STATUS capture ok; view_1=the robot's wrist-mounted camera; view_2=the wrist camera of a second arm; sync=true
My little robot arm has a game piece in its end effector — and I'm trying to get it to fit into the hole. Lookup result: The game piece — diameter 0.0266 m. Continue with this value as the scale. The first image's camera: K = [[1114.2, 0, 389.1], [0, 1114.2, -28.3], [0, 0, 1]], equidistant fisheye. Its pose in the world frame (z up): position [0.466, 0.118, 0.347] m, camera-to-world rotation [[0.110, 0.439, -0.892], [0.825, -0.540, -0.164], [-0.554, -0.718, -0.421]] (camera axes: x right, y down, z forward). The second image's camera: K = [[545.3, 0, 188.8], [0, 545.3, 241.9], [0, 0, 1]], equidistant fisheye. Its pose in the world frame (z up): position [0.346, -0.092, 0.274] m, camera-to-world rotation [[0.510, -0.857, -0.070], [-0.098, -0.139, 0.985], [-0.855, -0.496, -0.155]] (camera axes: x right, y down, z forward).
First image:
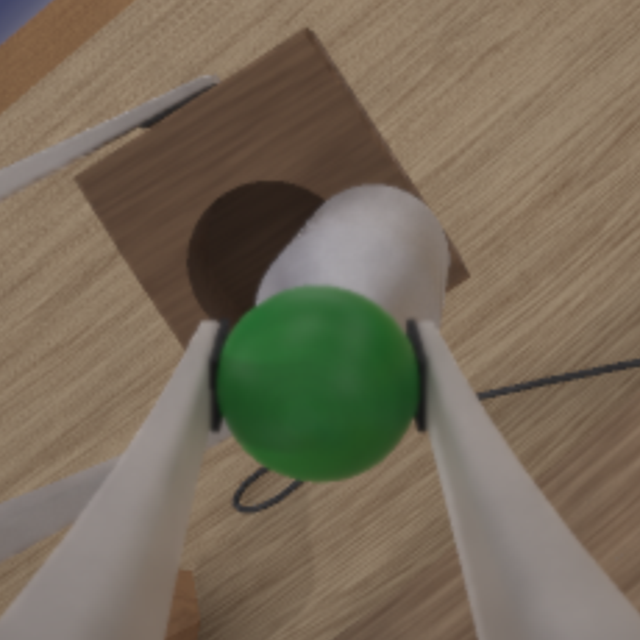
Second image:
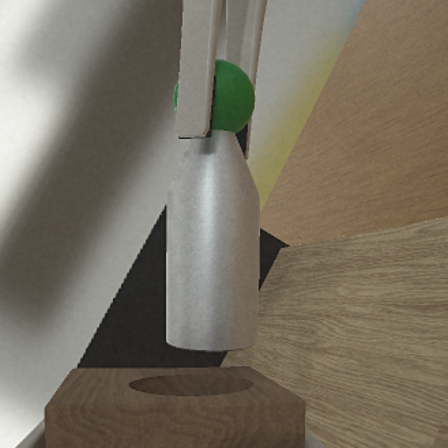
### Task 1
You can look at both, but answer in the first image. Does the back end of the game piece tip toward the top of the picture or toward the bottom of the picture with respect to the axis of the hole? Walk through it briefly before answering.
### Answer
Leading end at (375, 256)
50 mm back along its center line: (339, 335)
If it were straight, that would be at (372, 313)
The difference has a component of 22.5 px toward the bottom of the picture
At about 7.11 px/mm, that's 22.5 / 7.11 = 3.2 mm
Its back end leans asin(3.2 / 50) = 4° that way, so its leading end points toward the top of the picture
So: Down
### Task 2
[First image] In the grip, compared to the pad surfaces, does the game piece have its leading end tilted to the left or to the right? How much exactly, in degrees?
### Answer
8 degrees right
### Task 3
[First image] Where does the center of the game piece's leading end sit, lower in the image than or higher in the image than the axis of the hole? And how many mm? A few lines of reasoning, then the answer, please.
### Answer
Leading end at (375, 256), hole at (270, 264)
Gap along the axis ≈ 9.0 mm
Pushed straight in, it lands at (375, 249)
Its miss has a component of 15.9 px toward the top of the picture
Scale that way ≈ 5.22 px/mm
Offset = 15.9 / 5.22 = 3.0 mm
So: 3.0 mm higher
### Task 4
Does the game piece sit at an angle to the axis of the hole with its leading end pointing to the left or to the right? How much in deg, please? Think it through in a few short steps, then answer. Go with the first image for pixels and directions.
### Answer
Leading end at (375, 256)
50 mm back along its center line: (339, 335)
If it were straight, that would be at (372, 313)
The difference has a component of 33.1 px to the left
At about 7.4 px/mm, that's 33.1 / 7.4 = 4.5 mm
Its back end leans asin(4.5 / 50) = 5° that way, so its leading end points to the right
So: 5 degrees right
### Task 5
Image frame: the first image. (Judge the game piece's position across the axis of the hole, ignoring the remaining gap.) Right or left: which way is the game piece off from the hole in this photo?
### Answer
It's off to the right.
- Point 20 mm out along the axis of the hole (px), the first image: (259, 283)
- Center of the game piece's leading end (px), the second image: (211, 342)
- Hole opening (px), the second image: (191, 384)
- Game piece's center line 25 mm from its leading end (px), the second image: (212, 256)
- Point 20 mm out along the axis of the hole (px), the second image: (190, 306)
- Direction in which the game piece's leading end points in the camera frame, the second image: [-0.01, 1.00, 0.02]
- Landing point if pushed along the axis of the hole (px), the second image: (211, 372)
